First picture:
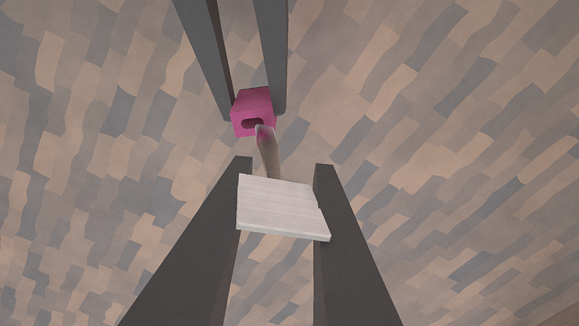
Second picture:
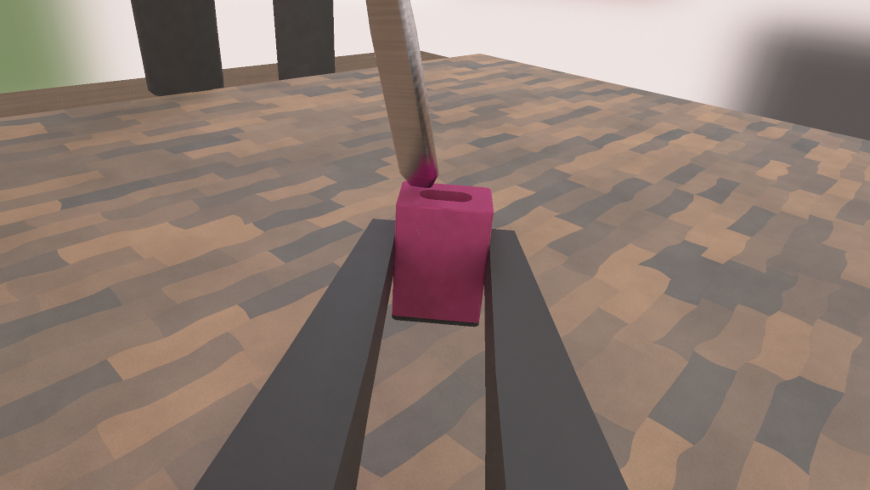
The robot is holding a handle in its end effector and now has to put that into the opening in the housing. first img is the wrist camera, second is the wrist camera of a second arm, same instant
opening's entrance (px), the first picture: (252, 123)
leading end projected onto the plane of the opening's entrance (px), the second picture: (420, 189)
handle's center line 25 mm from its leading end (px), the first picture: (266, 138)

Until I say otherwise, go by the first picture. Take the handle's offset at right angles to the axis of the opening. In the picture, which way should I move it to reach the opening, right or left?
left
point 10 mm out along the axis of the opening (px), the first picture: (250, 130)
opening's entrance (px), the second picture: (445, 195)
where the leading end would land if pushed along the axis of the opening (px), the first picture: (264, 125)

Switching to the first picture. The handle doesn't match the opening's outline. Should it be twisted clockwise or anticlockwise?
anticlockwise

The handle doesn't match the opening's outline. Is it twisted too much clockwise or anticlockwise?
clockwise
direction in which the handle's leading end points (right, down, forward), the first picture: [-0.12, -0.35, 0.93]
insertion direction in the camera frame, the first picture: [0.05, -0.56, 0.83]
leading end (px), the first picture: (264, 127)

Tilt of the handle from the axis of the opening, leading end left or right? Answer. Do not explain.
left

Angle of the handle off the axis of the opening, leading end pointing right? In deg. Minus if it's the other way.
-6

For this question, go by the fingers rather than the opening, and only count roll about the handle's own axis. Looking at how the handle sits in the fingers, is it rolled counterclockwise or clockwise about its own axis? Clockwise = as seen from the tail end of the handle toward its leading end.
clockwise
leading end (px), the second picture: (421, 184)
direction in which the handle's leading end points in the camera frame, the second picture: [0.14, 0.77, 0.62]
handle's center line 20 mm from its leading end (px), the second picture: (409, 120)

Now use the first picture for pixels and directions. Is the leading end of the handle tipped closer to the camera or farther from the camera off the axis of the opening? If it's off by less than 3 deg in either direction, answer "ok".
farther
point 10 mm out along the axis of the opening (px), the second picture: (448, 161)
